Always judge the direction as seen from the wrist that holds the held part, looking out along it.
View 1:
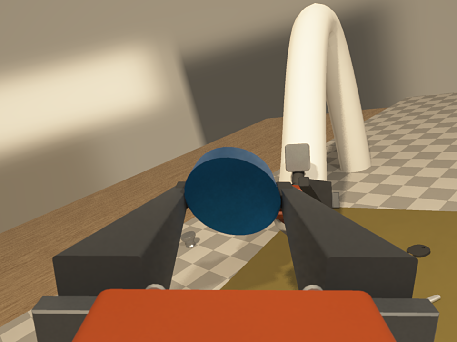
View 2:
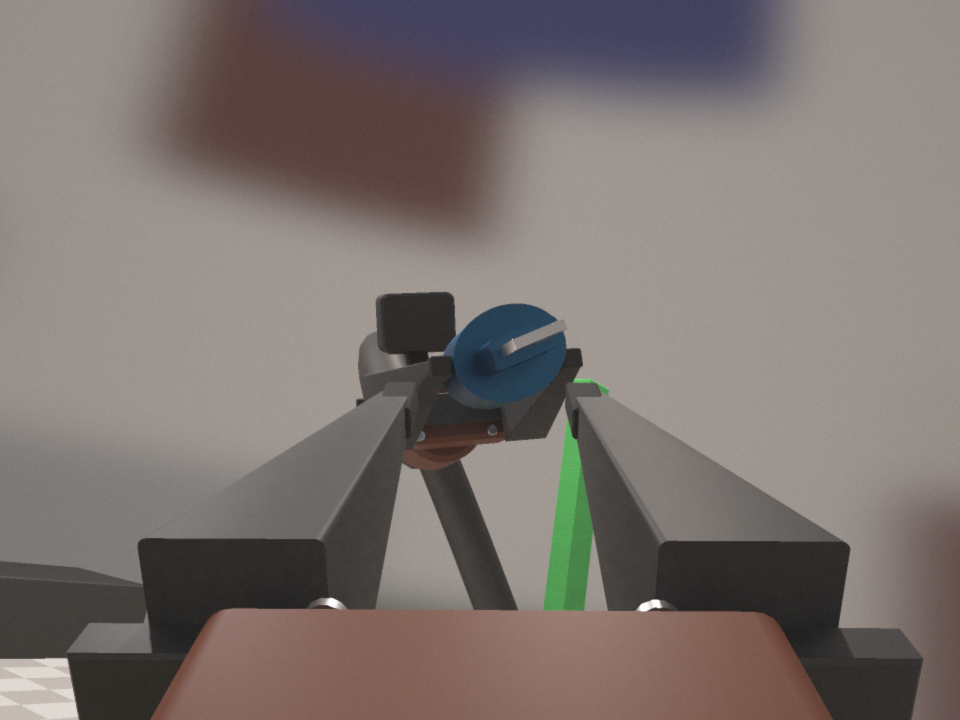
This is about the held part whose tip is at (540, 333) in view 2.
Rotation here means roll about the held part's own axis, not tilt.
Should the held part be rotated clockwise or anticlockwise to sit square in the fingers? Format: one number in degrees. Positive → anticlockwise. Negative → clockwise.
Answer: 19
